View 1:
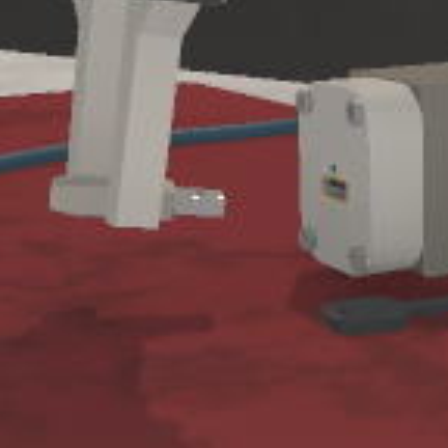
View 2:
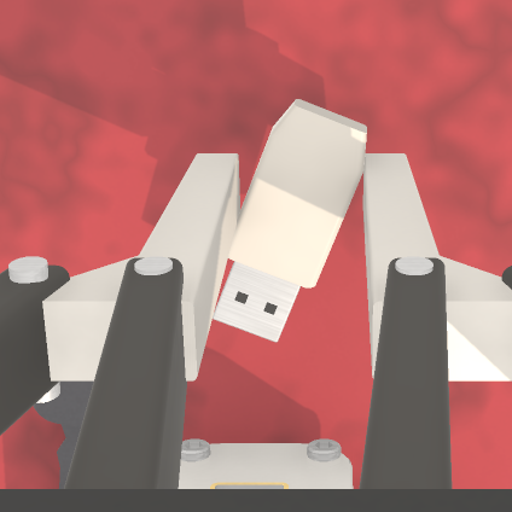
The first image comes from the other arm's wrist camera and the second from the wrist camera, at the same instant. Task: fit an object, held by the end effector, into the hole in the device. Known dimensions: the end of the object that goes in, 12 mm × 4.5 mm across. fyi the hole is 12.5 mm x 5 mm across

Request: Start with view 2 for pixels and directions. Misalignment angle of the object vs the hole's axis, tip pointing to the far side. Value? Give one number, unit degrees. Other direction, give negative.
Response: +9
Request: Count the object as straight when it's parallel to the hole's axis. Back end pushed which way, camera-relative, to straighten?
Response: Away from the camera.
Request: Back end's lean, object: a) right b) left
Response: a
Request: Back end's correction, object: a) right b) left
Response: b
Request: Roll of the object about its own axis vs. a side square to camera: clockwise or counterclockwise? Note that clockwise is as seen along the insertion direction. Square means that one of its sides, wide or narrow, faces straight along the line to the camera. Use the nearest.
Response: counterclockwise
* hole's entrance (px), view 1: (334, 188)
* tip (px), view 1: (223, 203)
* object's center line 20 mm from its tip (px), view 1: (139, 198)
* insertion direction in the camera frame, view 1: [0.87, -0.12, 0.47]
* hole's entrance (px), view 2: (248, 491)
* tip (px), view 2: (245, 326)
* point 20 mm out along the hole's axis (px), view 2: (247, 385)
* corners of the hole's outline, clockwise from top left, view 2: (215, 484), (284, 484), (282, 497), (212, 497)
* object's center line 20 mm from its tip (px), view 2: (286, 225)
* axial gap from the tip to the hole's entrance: 3.09 cm
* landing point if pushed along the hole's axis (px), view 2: (248, 491)
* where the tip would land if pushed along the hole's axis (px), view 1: (334, 188)
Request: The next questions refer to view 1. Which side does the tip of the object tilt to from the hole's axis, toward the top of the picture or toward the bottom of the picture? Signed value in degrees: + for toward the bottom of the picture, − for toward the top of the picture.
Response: +11
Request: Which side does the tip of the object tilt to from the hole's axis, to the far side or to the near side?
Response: near side
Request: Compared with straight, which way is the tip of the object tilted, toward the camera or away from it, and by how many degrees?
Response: Toward the camera, 20°
